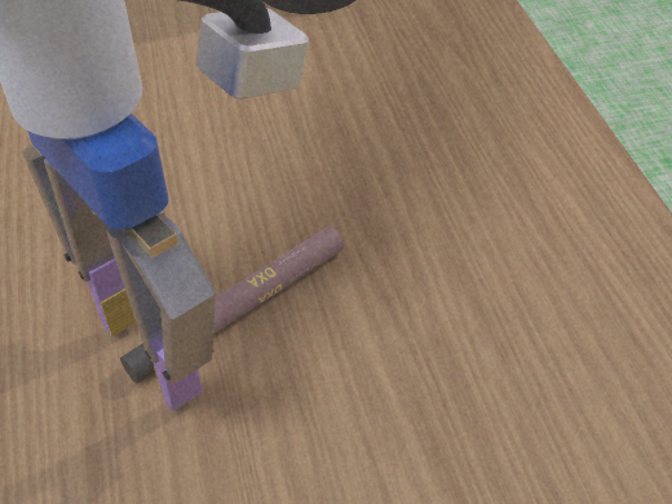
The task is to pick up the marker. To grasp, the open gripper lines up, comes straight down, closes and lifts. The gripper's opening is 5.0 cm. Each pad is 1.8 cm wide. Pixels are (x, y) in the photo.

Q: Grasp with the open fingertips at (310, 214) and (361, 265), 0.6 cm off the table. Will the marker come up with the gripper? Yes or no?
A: Yes
